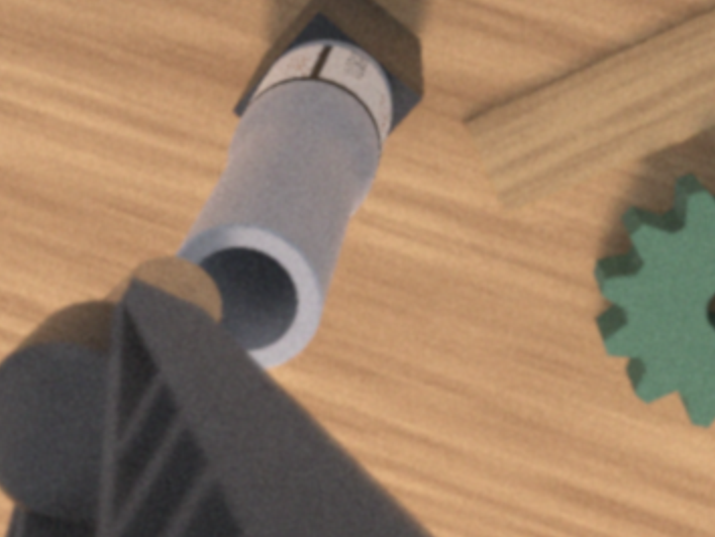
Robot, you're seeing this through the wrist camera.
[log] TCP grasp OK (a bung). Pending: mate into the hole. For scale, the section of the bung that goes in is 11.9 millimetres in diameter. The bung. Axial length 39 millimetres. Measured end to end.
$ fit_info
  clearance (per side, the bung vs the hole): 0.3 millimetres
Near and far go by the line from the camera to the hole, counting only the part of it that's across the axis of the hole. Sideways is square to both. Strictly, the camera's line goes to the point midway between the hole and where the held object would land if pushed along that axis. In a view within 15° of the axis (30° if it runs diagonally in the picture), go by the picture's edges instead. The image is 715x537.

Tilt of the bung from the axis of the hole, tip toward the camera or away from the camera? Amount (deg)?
away, 4 degrees
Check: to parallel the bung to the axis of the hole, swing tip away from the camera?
no
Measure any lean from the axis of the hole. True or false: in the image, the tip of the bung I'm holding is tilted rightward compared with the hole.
True
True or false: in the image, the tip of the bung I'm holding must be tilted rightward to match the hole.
False
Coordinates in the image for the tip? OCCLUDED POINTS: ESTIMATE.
[169, 306]
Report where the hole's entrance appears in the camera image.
[241, 299]
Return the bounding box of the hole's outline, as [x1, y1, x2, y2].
[186, 246, 298, 351]
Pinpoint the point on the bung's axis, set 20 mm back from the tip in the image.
[121, 365]
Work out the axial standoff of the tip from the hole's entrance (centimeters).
0.49 cm
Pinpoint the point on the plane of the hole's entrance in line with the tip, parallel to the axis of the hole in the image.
[178, 290]
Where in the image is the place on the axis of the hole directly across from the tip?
[234, 316]
